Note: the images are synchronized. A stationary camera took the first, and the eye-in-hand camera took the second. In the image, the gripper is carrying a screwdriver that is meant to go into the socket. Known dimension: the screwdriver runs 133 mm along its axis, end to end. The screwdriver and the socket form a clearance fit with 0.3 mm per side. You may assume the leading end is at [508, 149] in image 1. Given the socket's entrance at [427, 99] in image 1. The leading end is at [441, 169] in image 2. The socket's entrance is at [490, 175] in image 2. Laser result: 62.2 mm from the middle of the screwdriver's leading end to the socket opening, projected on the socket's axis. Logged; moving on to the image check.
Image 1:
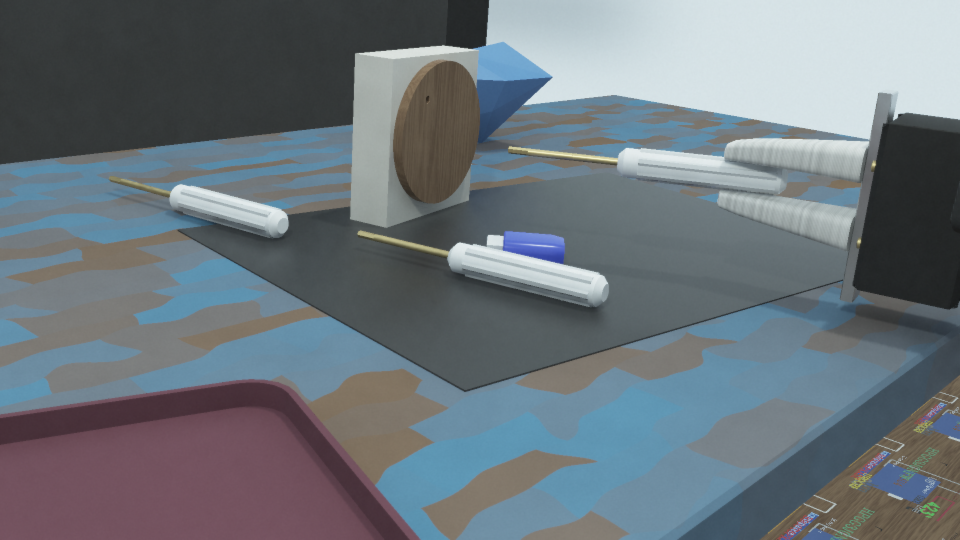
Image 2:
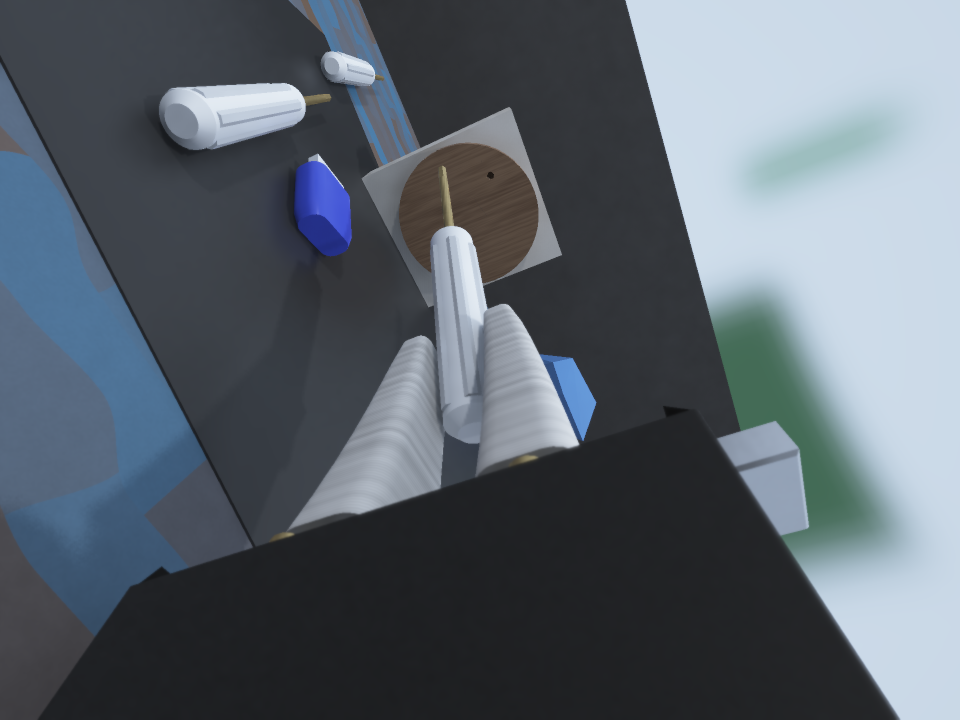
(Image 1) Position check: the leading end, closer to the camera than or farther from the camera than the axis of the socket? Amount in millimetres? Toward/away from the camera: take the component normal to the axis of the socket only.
Closer, 16.8 mm
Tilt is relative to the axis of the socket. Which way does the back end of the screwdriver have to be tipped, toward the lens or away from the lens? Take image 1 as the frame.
Toward the lens
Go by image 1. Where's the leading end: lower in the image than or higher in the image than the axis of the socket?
Lower
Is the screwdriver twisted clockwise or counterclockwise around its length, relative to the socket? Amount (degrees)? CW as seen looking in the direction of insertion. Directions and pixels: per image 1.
Hard to tell from this view: probably between 5° clockwise and 31° counterclockwise. A closer look or another angle would help.
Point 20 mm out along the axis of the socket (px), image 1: [459, 104]
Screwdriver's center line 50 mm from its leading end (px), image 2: [450, 233]
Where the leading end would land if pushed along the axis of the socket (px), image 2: [450, 150]
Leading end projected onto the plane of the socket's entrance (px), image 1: [405, 131]
